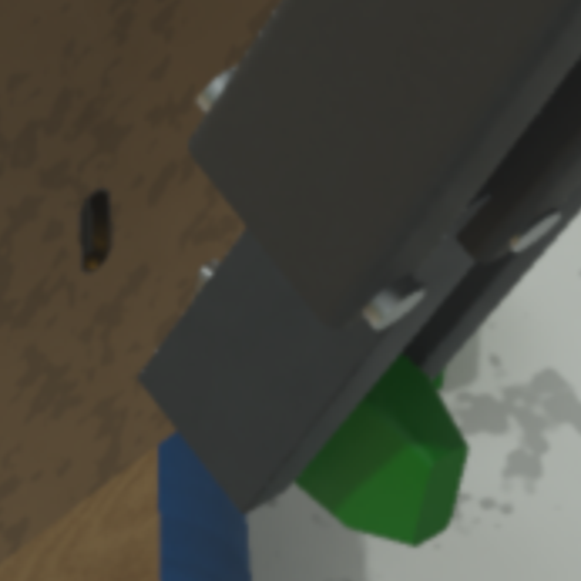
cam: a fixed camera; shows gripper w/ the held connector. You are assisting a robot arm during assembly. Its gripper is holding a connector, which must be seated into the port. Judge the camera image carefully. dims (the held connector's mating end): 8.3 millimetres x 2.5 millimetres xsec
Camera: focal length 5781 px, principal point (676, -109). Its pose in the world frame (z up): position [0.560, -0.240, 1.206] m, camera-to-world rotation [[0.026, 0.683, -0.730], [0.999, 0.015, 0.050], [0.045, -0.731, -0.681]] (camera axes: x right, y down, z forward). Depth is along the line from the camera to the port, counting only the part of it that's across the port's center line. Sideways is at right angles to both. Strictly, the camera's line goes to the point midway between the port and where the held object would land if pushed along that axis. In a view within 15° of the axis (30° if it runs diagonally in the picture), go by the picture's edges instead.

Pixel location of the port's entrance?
(95, 230)
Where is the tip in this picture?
(201, 297)
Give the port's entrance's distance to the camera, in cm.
48.0 cm
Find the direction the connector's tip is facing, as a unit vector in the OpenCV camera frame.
[-0.71, -0.52, 0.47]
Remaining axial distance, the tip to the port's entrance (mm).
12 mm
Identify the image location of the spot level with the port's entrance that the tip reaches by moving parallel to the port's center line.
(95, 221)
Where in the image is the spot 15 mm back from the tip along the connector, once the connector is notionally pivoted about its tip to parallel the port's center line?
(333, 393)
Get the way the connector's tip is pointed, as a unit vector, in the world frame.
[-0.72, -0.69, 0.03]
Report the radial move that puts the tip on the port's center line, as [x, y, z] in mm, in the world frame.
[0.0, 0.0, -1.1]
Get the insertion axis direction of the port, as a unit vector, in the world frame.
[-0.69, -0.73, 0.00]
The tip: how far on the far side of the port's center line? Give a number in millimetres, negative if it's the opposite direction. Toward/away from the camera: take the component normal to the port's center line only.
-1
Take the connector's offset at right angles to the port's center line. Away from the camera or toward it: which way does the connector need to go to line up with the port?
away
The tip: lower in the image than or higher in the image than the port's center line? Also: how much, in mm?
1 mm higher
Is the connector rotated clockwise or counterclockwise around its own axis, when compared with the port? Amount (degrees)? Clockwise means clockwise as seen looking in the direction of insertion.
11.4° clockwise
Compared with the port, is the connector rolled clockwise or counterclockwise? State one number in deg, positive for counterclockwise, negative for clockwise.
-11.4
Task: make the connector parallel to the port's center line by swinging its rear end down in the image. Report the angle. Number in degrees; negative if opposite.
-3.3
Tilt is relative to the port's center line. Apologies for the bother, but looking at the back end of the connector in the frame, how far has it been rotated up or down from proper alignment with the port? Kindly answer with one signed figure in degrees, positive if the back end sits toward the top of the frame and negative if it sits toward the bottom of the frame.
-3.3°
